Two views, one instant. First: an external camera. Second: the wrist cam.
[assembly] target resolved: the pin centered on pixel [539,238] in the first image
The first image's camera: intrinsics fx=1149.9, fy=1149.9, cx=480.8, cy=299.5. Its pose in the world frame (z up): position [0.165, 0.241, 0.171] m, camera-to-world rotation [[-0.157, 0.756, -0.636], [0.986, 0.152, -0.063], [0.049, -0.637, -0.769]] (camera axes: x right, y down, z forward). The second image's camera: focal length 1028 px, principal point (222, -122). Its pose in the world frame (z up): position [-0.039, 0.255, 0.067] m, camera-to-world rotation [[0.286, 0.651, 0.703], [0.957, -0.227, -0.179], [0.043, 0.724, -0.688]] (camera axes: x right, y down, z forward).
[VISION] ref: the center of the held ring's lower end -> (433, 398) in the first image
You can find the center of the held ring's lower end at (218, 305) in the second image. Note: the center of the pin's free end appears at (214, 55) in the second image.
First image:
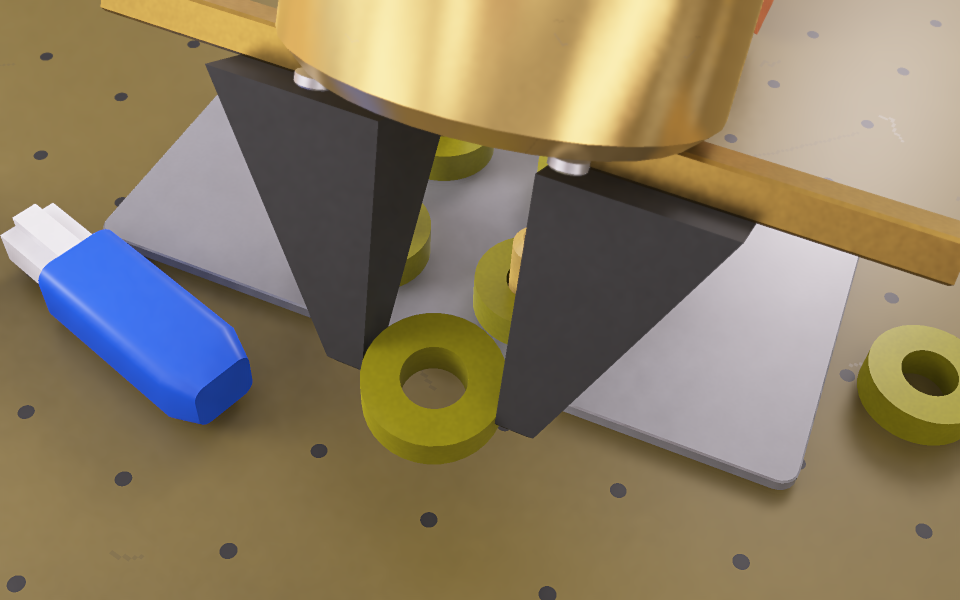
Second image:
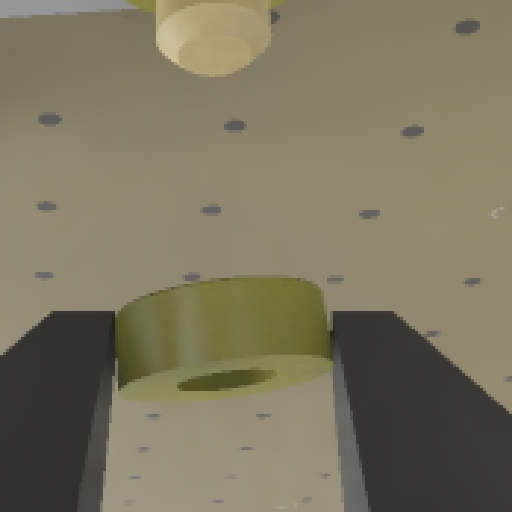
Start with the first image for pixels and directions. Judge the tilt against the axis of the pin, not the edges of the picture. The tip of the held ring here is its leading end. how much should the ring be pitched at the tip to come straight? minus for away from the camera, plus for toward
+9°
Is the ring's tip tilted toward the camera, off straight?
No.
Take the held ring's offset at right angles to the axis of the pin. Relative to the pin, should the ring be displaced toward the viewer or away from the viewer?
Away from the viewer
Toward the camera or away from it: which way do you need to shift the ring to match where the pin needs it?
Away
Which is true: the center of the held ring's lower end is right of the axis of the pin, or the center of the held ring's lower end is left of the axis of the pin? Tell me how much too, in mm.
left, 15.1 mm
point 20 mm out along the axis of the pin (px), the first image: (550, 155)
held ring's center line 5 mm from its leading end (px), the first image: (434, 383)
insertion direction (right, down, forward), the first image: [-0.05, 0.64, 0.77]
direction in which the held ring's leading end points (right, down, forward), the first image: [-0.05, 0.50, 0.86]
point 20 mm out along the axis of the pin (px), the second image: (226, 318)
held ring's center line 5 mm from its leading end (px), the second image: (224, 356)
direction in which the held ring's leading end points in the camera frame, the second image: [-0.12, -0.81, 0.57]
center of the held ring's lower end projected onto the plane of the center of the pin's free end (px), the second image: (217, 274)
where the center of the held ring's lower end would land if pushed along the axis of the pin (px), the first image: (433, 410)
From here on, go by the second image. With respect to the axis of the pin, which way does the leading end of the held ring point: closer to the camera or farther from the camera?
closer
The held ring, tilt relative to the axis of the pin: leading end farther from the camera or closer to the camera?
closer
